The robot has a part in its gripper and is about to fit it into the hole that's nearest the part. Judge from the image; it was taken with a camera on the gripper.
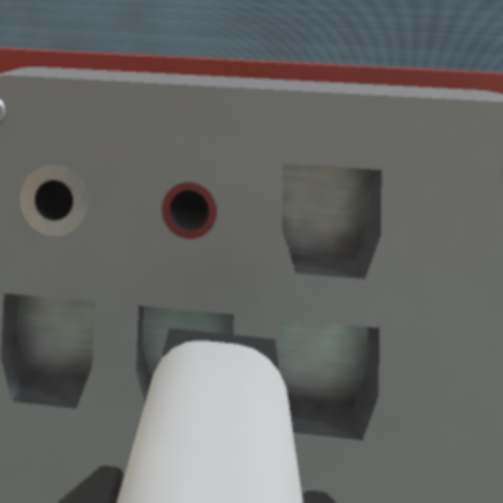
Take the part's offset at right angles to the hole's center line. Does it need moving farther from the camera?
Yes.
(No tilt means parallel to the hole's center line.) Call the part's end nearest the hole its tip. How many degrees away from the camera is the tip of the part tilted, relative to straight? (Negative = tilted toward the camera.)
4°
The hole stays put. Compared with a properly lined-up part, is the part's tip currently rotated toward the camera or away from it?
The tip is rotated 4° away from the camera.
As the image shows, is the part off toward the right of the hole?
Yes
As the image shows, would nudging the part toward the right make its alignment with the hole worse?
Yes
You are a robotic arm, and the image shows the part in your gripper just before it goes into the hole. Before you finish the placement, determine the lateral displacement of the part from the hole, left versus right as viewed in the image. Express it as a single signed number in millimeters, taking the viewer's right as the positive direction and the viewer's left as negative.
+5.1 mm
